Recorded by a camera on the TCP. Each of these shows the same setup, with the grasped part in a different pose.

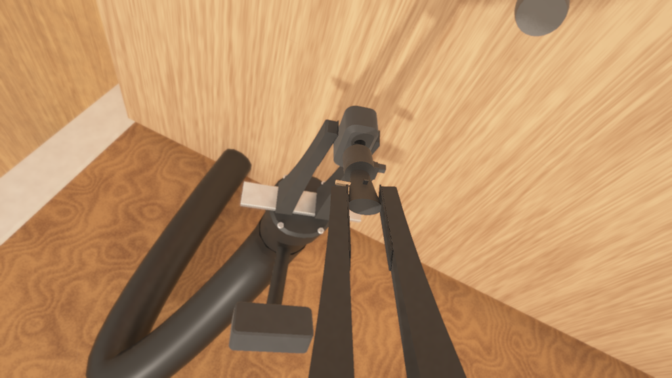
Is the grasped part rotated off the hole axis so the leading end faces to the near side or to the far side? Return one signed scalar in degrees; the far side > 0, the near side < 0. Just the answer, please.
14.8
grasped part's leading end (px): [355, 147]
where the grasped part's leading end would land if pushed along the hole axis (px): [355, 144]
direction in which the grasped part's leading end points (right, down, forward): [-0.05, -0.64, 0.77]
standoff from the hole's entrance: 2.5 mm

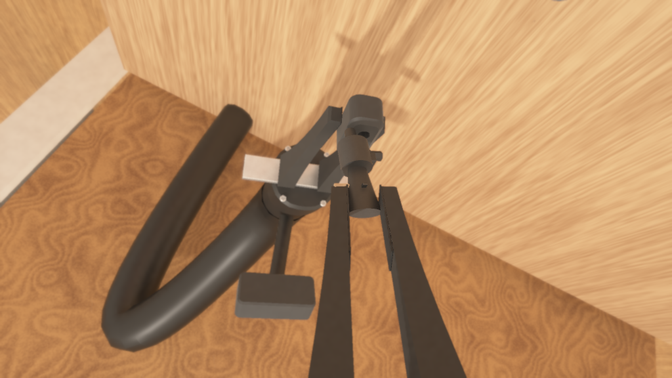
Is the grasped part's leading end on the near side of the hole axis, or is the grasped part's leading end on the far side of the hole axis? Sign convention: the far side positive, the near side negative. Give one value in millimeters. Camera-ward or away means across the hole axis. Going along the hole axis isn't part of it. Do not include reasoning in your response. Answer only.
-4.5
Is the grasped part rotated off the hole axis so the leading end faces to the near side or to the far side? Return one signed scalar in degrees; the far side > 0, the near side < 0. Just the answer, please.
2.6
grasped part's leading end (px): [349, 131]
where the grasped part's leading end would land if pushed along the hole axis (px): [349, 130]
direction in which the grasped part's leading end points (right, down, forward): [-0.13, -0.86, 0.50]
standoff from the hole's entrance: 0.5 mm
